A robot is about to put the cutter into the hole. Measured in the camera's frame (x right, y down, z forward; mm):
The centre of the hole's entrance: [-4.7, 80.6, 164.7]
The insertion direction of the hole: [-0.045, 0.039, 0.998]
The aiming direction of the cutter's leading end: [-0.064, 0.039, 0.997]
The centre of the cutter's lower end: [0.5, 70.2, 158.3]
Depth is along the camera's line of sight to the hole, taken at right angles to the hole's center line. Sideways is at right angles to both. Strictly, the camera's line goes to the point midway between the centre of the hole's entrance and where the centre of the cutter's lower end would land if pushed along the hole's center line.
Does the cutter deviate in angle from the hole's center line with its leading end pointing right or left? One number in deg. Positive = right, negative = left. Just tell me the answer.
-1
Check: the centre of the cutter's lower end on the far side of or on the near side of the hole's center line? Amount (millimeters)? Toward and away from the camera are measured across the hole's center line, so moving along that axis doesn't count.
9.7 mm to the near side
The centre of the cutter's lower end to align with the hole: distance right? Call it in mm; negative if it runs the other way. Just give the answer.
-5.6
